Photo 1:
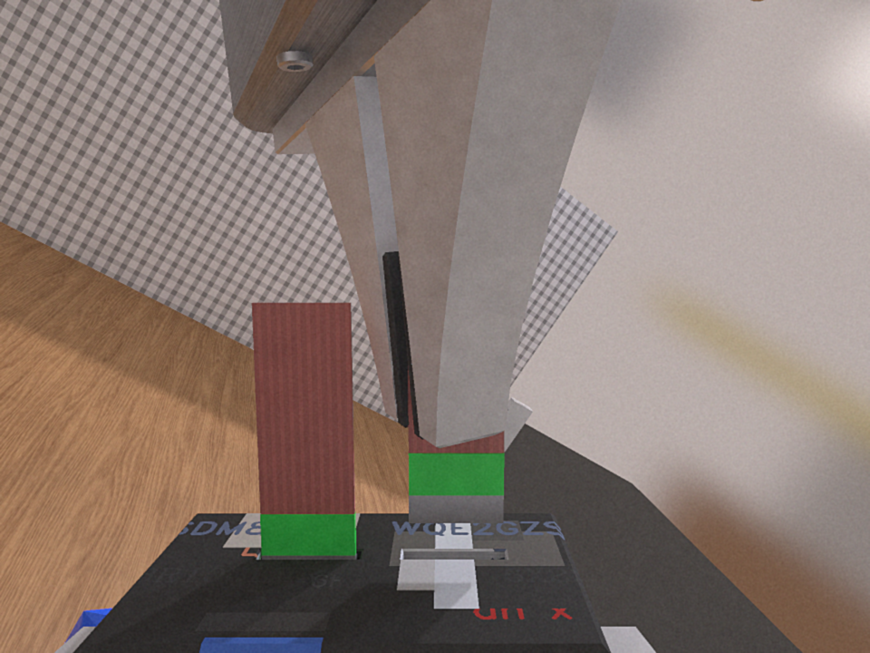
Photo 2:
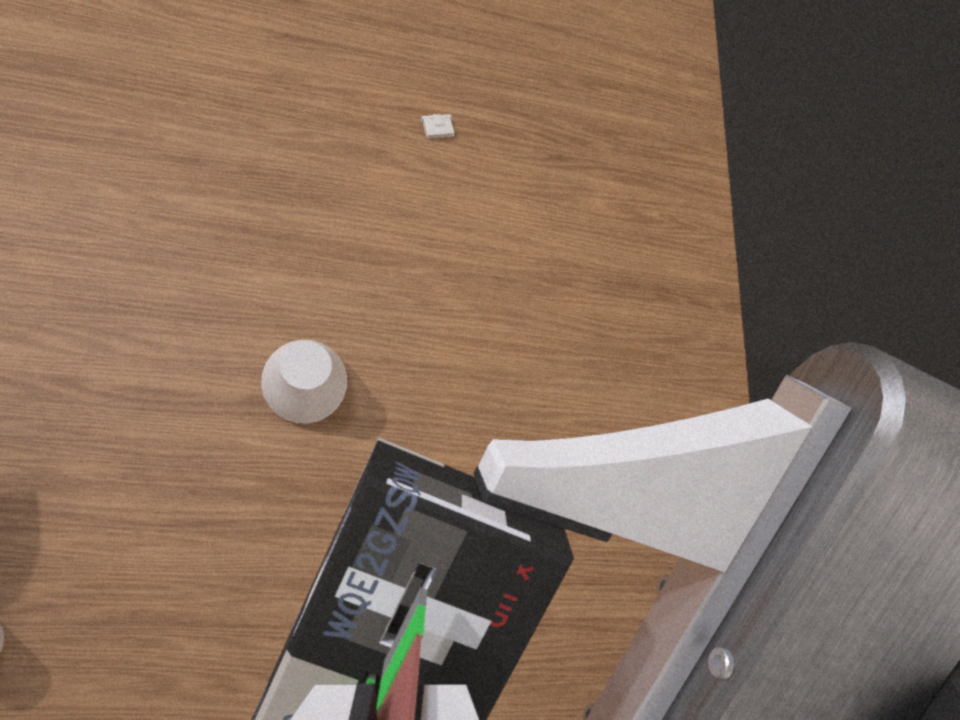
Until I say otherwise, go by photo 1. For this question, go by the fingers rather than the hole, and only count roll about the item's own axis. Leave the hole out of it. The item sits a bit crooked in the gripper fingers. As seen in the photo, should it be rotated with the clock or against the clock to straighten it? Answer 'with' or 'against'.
against
